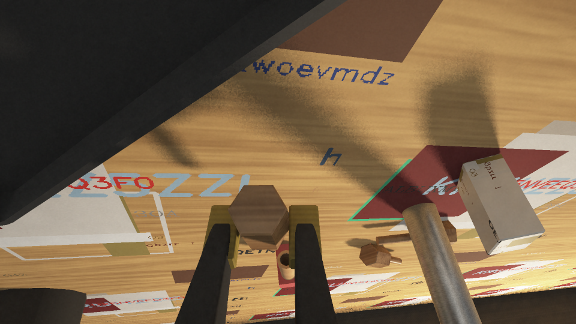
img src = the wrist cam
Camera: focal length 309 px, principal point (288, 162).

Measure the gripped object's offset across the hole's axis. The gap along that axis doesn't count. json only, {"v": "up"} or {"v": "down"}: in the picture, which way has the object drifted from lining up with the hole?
{"v": "down"}

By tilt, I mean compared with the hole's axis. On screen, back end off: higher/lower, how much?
Lower, 6°

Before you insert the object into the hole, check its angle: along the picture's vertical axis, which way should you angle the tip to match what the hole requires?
Down

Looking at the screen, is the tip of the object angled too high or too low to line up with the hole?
Too high

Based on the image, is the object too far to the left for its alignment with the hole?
Yes
